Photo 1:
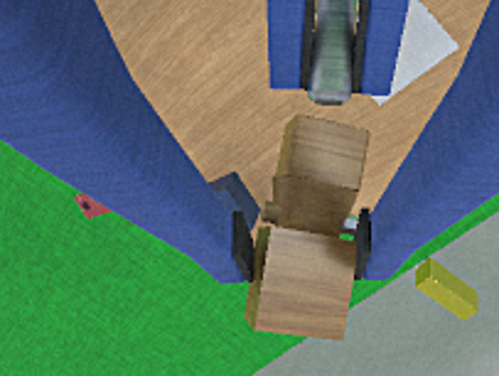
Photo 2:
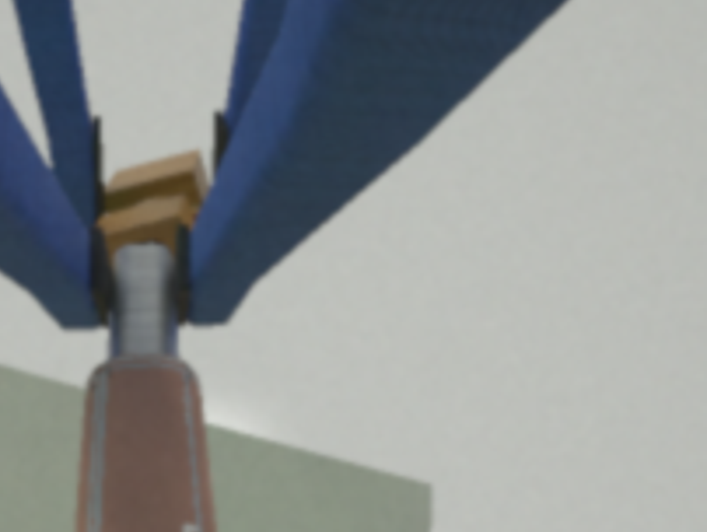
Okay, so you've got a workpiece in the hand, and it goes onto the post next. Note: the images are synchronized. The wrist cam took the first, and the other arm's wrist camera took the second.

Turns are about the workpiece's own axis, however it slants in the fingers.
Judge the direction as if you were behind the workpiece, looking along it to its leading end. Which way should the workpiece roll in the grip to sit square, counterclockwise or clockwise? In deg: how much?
14.5° counterclockwise
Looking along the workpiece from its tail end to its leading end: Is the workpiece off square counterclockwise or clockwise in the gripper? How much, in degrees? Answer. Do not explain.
14.5° clockwise
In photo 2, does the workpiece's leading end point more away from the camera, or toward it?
toward
